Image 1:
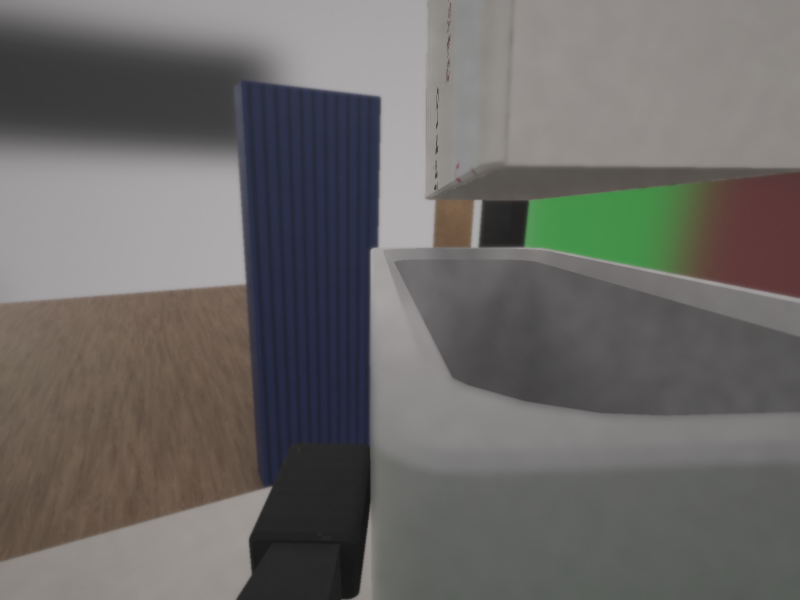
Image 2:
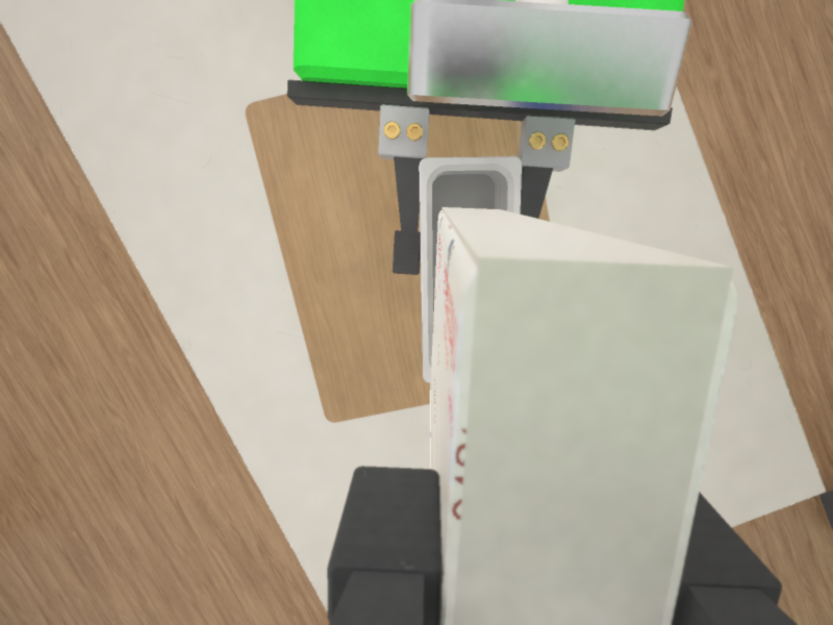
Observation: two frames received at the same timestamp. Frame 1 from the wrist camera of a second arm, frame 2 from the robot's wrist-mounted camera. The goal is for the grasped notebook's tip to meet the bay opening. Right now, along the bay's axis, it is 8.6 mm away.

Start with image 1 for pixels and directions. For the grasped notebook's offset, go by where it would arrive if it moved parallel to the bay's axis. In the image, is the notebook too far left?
Yes
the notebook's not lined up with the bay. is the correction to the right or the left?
to the right
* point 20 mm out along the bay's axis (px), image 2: x=474, y=288
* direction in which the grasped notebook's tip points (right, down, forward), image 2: [0.02, -0.25, 0.97]
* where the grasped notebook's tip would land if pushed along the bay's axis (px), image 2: x=463, y=303
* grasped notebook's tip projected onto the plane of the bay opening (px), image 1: x=515, y=263
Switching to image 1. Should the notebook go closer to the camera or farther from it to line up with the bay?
Closer
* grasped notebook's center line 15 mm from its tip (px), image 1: x=526, y=57
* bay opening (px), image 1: x=522, y=272
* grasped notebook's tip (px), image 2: x=464, y=309
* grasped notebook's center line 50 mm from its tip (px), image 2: x=480, y=362
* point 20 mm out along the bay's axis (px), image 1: x=534, y=66
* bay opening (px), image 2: x=469, y=276
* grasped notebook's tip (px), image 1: x=519, y=192
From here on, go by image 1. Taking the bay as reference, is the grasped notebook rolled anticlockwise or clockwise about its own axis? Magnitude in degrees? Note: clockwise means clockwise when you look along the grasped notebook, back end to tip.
clockwise, 3°
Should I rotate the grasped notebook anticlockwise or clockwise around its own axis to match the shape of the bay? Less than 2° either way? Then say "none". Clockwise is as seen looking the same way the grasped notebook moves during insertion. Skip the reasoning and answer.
anticlockwise
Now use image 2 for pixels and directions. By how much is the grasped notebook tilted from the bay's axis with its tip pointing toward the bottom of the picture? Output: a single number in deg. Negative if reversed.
0
